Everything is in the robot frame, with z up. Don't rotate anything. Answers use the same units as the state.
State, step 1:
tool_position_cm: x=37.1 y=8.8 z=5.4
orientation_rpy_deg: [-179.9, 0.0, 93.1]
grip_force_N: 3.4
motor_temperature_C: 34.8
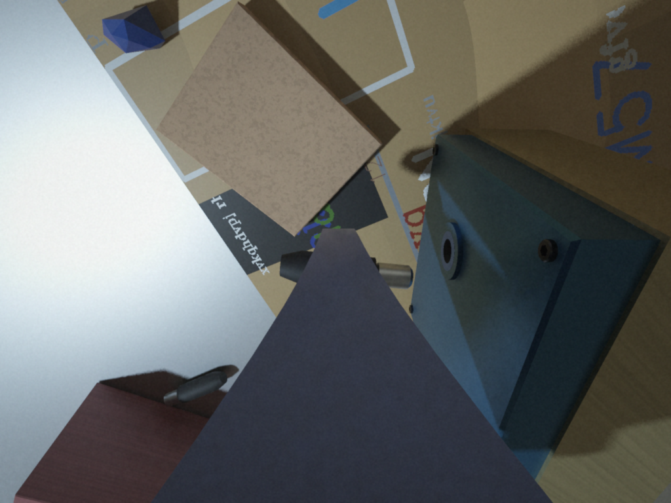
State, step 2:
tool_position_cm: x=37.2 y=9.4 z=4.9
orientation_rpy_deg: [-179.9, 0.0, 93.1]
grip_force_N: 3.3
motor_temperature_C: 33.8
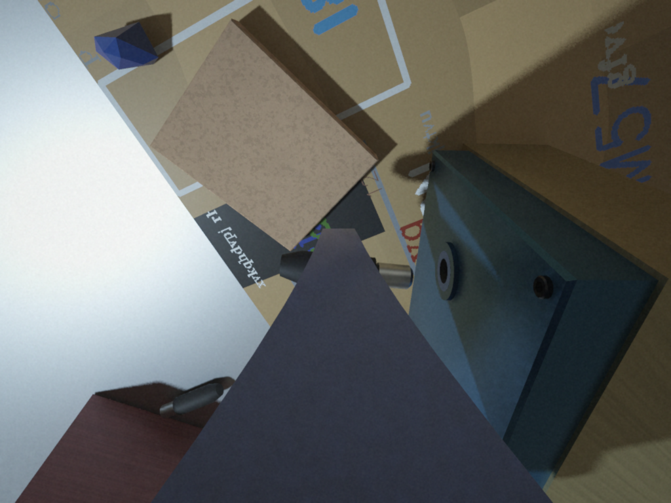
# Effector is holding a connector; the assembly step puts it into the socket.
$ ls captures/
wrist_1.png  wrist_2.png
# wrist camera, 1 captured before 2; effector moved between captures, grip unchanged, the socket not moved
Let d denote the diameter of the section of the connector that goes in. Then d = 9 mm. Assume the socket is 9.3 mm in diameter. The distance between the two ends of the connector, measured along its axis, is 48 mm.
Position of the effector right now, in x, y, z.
x=37.2 y=9.4 z=4.9
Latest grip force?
3.3 N
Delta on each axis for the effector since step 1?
x=0.1 y=0.6 z=-0.5
